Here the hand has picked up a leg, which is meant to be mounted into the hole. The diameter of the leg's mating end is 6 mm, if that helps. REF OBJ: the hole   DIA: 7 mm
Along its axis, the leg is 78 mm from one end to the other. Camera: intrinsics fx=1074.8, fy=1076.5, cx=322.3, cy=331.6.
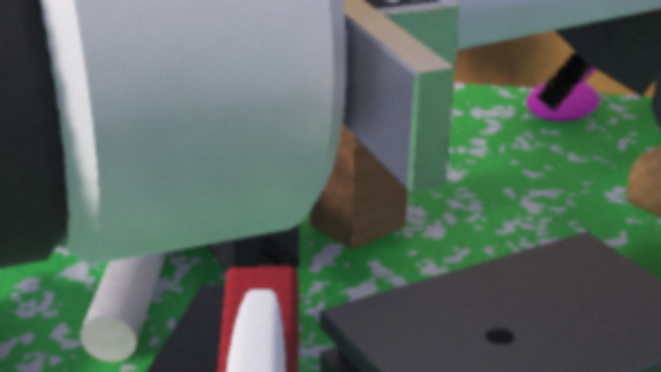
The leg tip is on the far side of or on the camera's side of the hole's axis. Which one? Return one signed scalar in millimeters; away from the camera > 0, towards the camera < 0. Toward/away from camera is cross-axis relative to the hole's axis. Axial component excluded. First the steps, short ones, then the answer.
Lower end at (545, 103), hole at (499, 335)
Gap along the axis ≈ 59.8 mm
Pushed straight in, it lands at (515, 332)
Its miss has a component of 5.3 px away from the camera
Scale that way ≈ 2.29 px/mm
Offset = 5.3 / 2.29 = 2.3 mm
Answer: 2.3
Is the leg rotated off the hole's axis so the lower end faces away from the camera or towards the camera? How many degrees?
Towards, 11 degrees
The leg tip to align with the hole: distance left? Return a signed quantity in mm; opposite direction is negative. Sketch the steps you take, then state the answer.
Lower end at (545, 103), hole at (499, 335)
Gap along the axis ≈ 59.8 mm
Pushed straight in, it lands at (515, 332)
Its miss has a component of 15.1 px right
Scale that way ≈ 4.12 px/mm
Offset = 15.1 / 4.12 = 3.7 mm
Answer: 3.7
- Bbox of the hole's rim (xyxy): [485, 327, 514, 343]
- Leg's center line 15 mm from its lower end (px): (593, 46)
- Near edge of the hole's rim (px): (498, 343)
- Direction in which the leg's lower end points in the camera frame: [-0.57, 0.69, 0.44]
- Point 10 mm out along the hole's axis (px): (504, 301)
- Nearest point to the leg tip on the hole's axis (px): (528, 105)
